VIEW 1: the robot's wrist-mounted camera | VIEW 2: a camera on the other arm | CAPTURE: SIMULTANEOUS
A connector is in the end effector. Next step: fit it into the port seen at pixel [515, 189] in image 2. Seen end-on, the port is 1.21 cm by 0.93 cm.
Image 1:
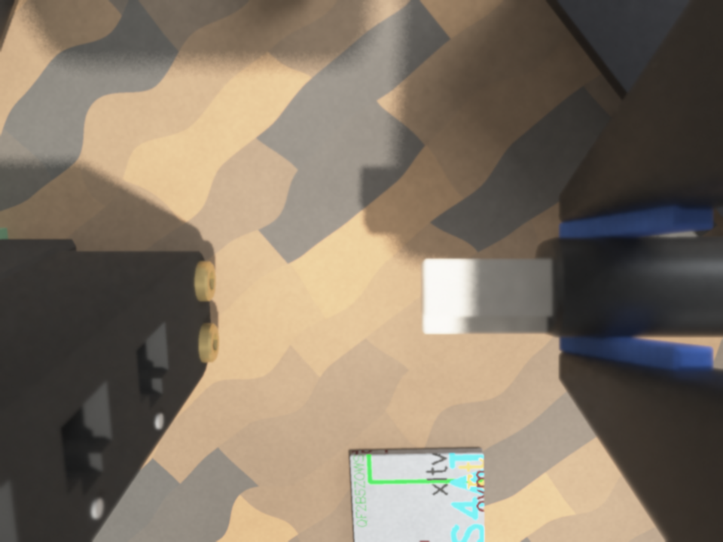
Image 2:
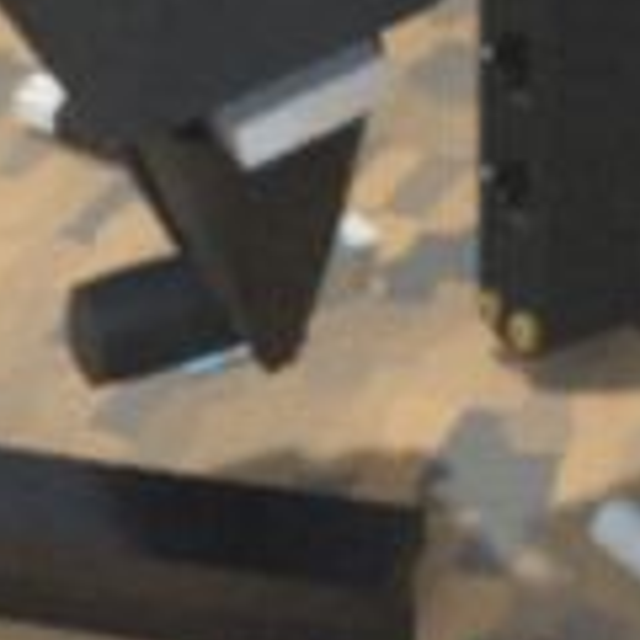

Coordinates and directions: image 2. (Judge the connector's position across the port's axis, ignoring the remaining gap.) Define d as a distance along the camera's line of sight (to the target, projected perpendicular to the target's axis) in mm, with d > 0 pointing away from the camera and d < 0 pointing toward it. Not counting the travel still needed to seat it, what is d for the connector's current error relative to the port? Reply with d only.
-10.4

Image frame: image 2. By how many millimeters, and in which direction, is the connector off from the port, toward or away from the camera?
10.4 mm toward the camera

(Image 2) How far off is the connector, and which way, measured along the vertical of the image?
3.4 mm toward the bottom

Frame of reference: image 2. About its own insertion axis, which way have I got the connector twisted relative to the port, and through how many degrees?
Clockwise, through 15 degrees.

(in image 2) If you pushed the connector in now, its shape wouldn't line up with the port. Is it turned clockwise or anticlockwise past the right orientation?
It's turned clockwise past it.

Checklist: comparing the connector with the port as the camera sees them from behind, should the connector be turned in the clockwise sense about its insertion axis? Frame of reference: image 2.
No
